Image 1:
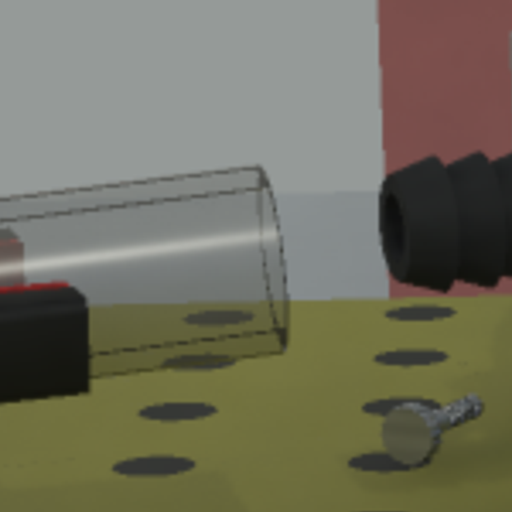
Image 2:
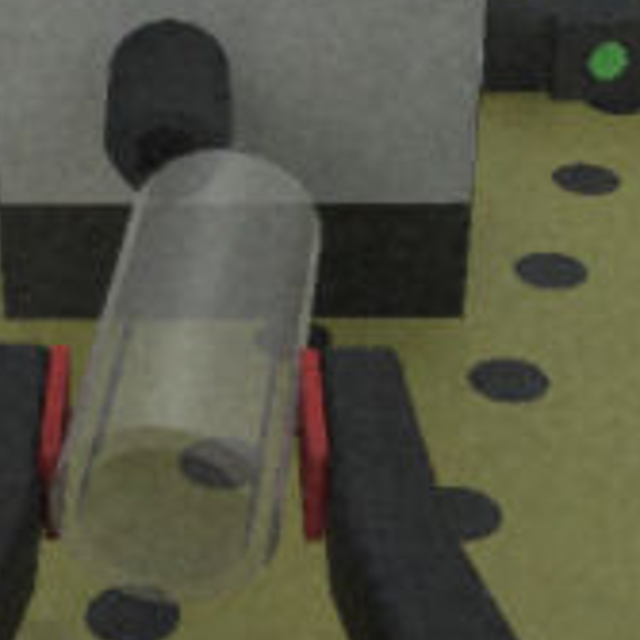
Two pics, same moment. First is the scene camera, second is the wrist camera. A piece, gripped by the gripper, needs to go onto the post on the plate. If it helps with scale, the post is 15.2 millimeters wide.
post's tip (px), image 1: (394, 227)
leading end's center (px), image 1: (273, 258)
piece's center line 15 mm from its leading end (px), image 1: (135, 276)
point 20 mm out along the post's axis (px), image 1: (218, 244)
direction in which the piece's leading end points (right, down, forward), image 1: [0.99, -0.11, 0.13]
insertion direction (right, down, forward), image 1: [0.97, -0.05, 0.26]
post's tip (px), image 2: (167, 156)
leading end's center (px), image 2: (225, 230)
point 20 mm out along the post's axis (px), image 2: (164, 244)
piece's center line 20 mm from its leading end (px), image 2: (202, 341)
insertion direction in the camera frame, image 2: [0.01, -0.50, 0.87]
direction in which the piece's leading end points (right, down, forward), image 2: [0.14, -0.55, 0.83]
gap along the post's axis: 15.7 mm
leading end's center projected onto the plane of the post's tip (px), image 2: (224, 162)
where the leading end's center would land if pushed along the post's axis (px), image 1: (411, 245)

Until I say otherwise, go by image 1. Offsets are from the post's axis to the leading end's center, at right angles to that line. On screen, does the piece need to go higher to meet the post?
Yes

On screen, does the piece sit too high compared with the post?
No

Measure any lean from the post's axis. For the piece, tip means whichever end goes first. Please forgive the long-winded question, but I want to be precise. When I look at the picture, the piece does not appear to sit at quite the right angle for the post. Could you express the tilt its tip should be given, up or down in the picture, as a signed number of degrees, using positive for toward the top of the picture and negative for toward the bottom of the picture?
-2.0°

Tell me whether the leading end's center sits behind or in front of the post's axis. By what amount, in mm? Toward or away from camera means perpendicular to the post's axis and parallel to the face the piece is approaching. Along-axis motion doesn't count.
6.2 mm in front

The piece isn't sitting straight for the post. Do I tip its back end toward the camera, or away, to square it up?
Toward

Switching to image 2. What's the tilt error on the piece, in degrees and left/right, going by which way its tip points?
7.5° right
